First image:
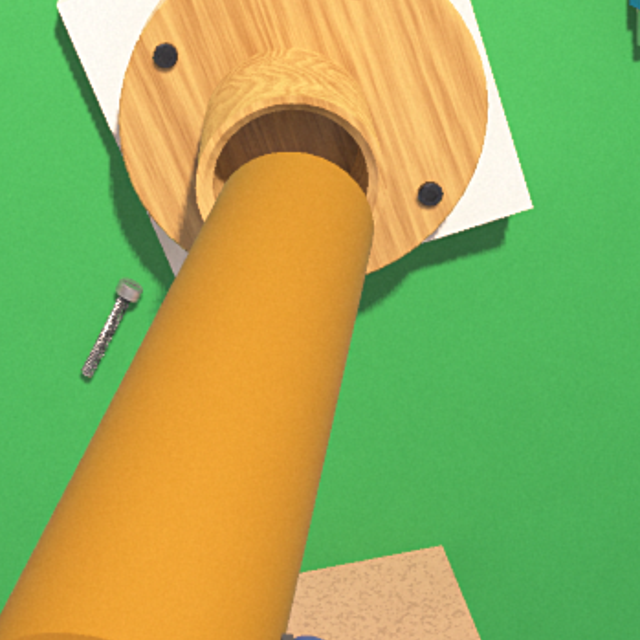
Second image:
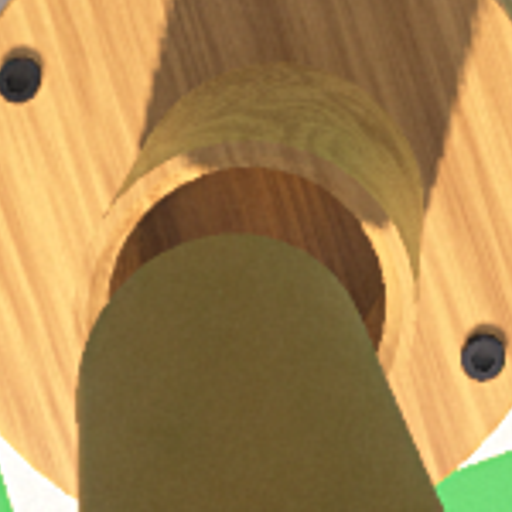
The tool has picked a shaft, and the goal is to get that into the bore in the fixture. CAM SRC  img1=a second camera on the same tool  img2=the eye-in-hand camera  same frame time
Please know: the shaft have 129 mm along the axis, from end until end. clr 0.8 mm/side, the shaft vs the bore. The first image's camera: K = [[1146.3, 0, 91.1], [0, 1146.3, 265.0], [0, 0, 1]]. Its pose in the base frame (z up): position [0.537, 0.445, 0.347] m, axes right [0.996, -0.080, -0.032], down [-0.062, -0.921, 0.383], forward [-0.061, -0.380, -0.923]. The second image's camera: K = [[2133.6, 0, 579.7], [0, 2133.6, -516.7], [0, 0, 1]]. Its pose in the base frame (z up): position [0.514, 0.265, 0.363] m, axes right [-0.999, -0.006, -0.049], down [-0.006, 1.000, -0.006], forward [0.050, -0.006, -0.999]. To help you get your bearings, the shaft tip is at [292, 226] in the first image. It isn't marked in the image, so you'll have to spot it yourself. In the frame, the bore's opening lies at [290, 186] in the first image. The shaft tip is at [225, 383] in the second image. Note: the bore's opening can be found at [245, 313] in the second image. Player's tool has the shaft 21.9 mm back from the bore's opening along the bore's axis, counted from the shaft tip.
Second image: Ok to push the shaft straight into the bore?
No. Swing the shaft's rear end 9° to the left and 5° further from the camera, pivoting on its tip. Then push it straight in.
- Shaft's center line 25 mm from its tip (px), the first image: [270, 284]
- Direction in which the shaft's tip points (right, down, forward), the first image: [0.30, -0.45, 0.84]
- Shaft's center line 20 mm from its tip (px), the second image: [239, 449]
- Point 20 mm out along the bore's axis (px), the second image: [225, 376]
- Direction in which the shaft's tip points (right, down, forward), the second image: [-0.23, 0.08, 0.97]
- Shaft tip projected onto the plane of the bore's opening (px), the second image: [246, 313]
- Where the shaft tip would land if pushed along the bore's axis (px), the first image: [289, 186]

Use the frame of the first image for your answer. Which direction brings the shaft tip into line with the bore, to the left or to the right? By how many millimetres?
Right, 0.2 mm
